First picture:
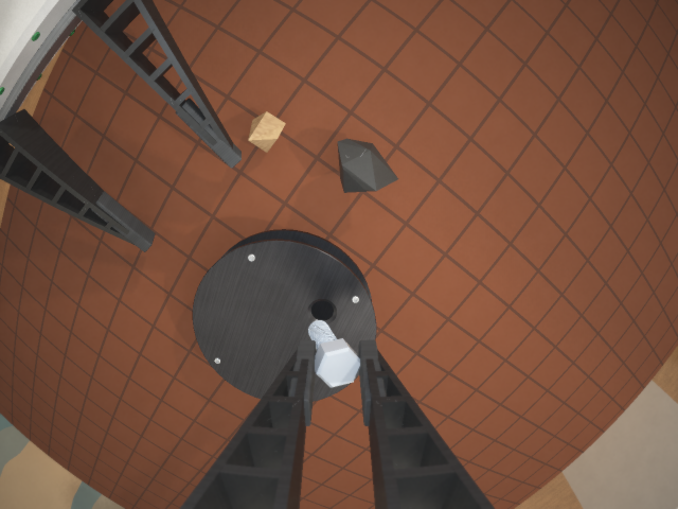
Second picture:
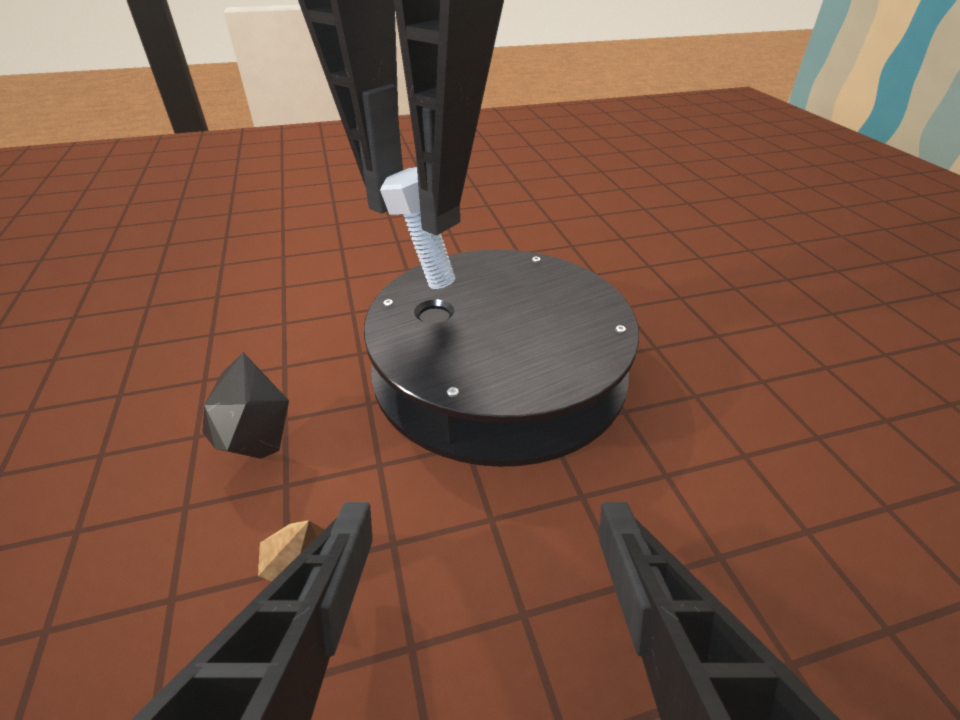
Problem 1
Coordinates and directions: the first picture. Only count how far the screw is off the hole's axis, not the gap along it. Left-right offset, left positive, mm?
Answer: 1 mm

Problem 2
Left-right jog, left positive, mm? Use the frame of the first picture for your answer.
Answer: -1 mm

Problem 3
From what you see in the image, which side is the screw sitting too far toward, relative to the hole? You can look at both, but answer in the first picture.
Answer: The left

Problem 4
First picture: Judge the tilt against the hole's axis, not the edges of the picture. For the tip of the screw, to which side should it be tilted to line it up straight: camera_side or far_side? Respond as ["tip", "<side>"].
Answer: ["tip", "camera_side"]

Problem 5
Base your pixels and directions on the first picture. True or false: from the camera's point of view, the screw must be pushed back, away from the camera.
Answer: False

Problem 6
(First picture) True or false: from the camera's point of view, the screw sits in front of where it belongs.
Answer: False

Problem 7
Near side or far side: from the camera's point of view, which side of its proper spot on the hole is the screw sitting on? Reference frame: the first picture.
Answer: Far side

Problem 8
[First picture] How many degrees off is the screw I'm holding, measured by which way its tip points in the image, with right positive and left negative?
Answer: -14°

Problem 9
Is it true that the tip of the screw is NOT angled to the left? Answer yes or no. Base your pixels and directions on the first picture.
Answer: no

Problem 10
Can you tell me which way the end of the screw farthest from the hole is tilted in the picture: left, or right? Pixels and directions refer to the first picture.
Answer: Right
